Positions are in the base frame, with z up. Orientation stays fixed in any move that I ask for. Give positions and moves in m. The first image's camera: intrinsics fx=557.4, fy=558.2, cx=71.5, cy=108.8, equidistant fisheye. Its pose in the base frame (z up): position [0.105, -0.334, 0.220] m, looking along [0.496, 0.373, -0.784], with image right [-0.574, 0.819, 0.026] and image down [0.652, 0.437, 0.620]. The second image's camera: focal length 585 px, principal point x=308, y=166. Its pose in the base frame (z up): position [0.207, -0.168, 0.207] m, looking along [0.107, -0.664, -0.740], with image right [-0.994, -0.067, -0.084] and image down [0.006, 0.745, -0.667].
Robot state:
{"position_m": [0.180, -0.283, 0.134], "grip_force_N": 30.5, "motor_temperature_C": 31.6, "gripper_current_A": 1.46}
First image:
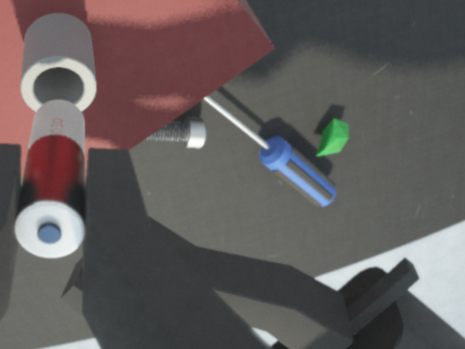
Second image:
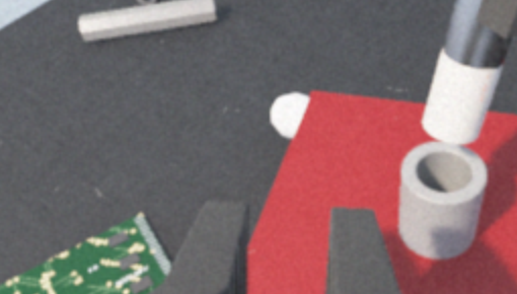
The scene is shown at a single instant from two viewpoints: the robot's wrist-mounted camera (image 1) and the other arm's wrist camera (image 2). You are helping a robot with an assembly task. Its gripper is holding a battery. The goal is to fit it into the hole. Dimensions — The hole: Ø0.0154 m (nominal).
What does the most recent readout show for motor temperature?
31.6 C

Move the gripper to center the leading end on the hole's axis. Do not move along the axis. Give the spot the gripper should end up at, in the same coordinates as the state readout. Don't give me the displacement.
[0.180, -0.283, 0.134]
